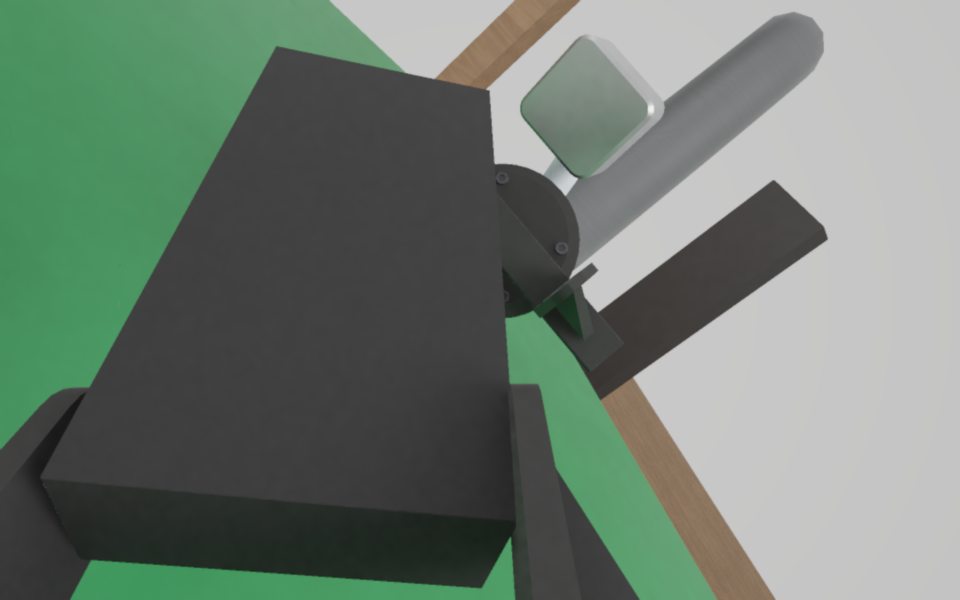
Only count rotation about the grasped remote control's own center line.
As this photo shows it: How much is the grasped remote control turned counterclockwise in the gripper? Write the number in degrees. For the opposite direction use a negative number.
-12
